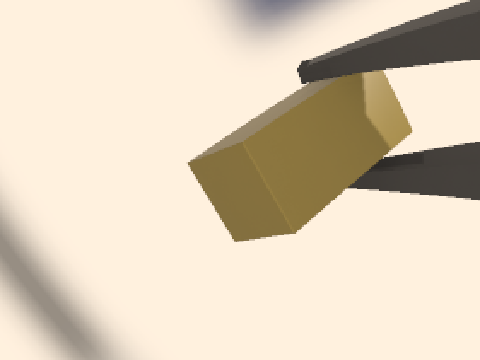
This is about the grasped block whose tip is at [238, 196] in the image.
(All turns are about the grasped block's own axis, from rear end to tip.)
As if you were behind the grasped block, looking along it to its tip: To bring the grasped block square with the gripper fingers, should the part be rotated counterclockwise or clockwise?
Counterclockwise
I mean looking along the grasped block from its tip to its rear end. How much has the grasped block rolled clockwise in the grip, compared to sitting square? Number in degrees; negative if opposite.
-16
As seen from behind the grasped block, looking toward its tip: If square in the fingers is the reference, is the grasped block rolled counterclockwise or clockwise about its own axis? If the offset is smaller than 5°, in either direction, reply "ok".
Clockwise
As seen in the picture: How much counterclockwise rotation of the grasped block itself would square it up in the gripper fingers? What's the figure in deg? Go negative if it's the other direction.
-16
